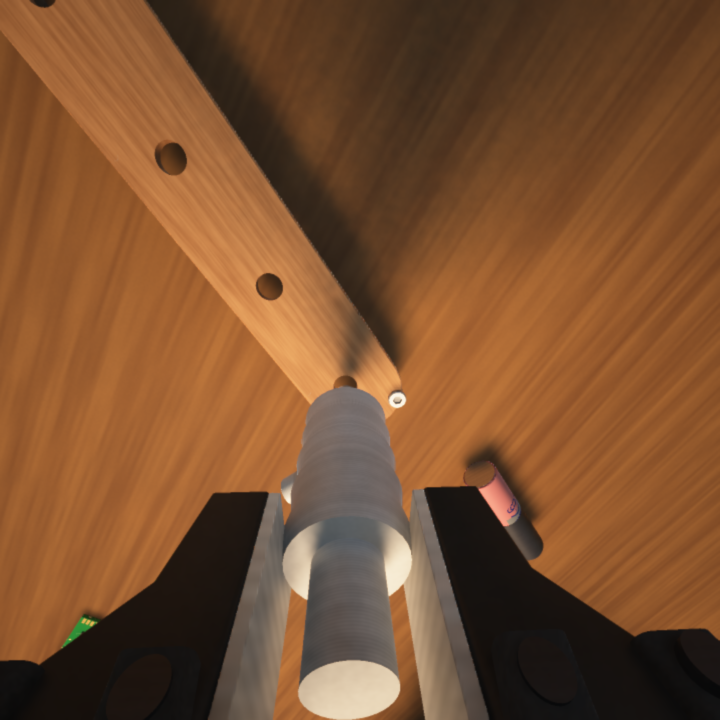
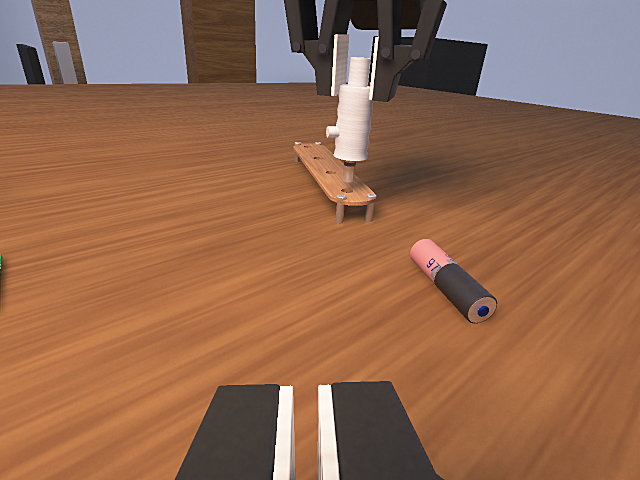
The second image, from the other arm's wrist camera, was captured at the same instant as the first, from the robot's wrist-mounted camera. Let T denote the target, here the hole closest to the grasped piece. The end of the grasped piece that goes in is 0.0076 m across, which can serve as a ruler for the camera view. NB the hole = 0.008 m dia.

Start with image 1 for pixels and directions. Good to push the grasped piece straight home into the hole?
Yes. It's lined up and straight, so slide it straight in.
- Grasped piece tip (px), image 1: (345, 395)
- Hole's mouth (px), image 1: (345, 386)
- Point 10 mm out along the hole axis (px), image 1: (345, 400)
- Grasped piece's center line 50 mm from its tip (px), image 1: (347, 529)
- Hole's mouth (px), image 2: (347, 190)
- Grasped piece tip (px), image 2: (348, 180)
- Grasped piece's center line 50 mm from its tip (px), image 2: (356, 98)
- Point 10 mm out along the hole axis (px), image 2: (348, 176)
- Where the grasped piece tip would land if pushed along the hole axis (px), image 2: (347, 190)
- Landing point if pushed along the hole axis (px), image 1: (345, 386)
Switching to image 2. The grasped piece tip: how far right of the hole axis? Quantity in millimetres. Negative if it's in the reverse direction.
0
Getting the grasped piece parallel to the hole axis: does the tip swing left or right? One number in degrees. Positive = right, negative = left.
0
